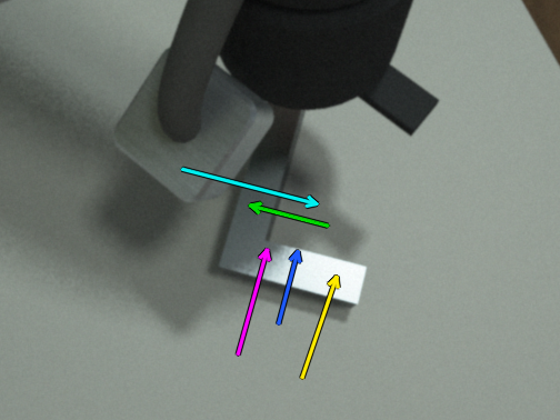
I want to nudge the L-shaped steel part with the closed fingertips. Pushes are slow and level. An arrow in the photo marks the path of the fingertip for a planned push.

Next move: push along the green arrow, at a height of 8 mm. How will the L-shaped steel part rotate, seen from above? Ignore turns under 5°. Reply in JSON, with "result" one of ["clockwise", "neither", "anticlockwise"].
{"result": "neither"}

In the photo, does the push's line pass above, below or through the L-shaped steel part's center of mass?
Through it

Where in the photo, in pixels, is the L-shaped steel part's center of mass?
(280, 210)

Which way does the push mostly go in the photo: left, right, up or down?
left
